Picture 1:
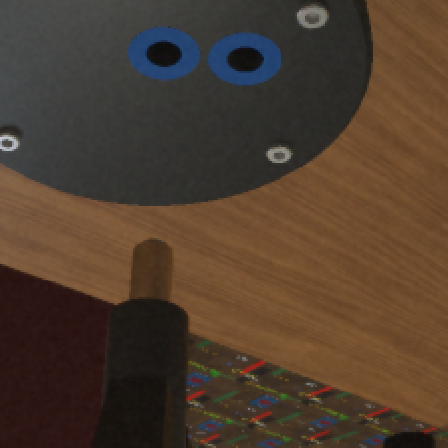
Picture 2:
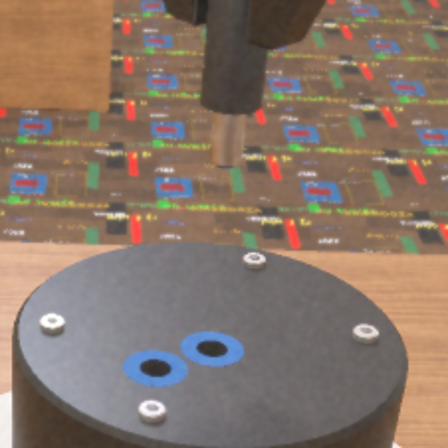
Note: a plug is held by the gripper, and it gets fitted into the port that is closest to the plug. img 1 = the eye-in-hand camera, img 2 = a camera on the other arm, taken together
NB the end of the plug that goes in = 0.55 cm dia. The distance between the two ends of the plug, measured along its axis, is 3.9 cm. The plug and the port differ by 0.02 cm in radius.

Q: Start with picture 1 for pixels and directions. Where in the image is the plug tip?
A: (153,247)
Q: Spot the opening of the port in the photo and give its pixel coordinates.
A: (163,54)
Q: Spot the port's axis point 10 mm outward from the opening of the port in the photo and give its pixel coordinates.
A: (160,96)
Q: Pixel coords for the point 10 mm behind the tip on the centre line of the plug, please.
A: (149,312)
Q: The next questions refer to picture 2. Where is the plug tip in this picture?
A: (225,163)
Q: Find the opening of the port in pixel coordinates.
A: (212,348)
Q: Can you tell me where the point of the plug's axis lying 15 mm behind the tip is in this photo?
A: (233,80)
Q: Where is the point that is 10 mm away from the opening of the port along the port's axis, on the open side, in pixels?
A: (216,303)
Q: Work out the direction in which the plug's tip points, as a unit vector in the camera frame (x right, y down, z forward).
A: [-0.01, 0.84, 0.54]
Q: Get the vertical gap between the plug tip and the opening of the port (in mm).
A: 38 mm
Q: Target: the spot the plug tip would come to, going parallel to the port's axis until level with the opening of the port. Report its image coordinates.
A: (206,347)
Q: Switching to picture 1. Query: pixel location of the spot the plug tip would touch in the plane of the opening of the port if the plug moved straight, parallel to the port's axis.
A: (168,58)
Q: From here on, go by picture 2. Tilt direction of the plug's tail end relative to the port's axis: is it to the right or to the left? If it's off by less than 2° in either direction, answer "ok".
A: ok
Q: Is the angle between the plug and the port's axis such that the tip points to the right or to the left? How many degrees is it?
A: 0°
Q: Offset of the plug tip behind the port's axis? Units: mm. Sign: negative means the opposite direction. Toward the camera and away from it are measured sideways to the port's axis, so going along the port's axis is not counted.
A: 0
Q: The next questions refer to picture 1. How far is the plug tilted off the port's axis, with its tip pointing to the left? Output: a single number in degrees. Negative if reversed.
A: 0
